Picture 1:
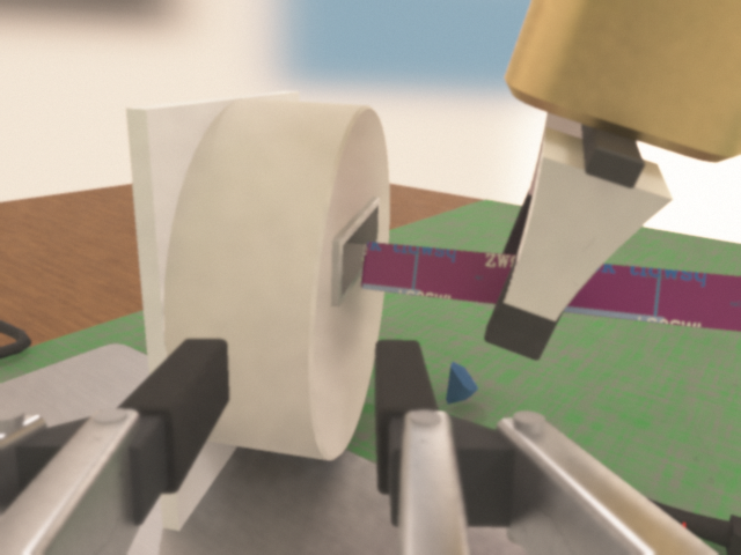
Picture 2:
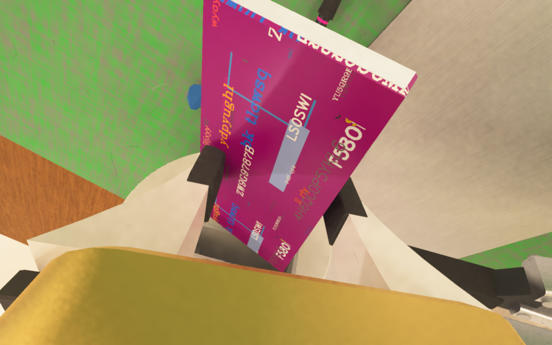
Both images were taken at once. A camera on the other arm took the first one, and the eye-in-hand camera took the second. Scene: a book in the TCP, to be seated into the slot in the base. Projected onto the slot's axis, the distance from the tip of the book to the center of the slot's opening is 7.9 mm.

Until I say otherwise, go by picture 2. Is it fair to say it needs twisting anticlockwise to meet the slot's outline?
Yes

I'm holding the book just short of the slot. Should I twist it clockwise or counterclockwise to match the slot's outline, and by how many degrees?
Counterclockwise, 21 degrees.

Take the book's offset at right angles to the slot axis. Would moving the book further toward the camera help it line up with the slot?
Yes

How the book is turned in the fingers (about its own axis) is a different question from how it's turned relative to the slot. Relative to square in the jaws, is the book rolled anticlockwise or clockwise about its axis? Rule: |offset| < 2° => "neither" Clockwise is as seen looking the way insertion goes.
Clockwise

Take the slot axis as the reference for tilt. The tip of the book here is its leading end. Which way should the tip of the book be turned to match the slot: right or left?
Right

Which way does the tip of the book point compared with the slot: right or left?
Left

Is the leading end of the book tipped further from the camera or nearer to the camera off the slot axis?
Further

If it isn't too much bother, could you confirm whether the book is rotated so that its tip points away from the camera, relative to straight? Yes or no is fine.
Yes

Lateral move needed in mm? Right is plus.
-2 mm

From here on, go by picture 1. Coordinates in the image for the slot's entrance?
(362, 245)

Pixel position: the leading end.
(383, 270)

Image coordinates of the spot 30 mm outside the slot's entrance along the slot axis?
(449, 253)

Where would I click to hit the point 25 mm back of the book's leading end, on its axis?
(455, 278)

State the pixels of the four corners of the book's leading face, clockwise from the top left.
(364, 244), (401, 259), (397, 290), (359, 285)

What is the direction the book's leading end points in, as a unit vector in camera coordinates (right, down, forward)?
[-0.96, -0.10, 0.25]

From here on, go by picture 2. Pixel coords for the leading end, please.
(246, 230)

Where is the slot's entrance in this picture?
(240, 250)

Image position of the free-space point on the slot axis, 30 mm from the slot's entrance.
(244, 220)

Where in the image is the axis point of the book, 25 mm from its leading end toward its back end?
(254, 206)

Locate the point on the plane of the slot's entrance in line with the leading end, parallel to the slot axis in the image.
(245, 238)

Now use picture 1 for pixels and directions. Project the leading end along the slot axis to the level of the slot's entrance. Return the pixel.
(361, 268)
